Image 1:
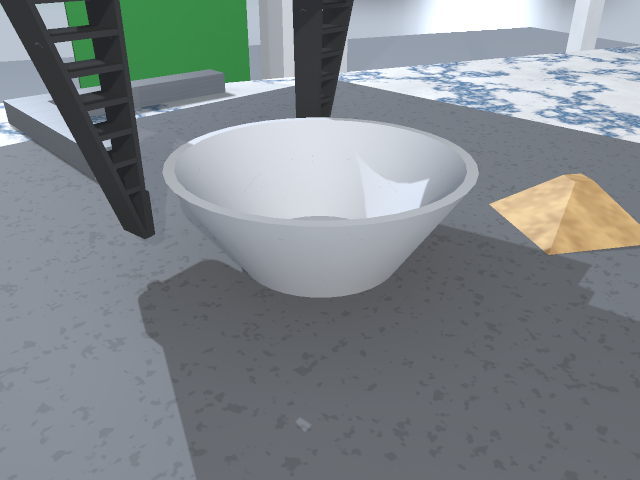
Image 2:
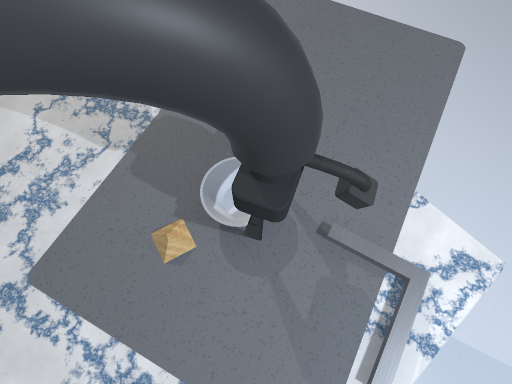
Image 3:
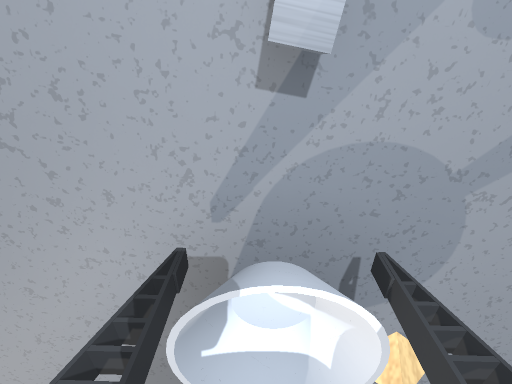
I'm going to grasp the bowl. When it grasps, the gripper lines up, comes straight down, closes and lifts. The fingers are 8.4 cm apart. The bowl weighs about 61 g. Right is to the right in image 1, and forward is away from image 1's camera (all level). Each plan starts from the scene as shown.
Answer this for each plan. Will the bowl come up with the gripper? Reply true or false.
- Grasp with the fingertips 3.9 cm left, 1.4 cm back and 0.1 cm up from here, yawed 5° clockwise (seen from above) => false
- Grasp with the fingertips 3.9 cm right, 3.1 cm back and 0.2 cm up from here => false
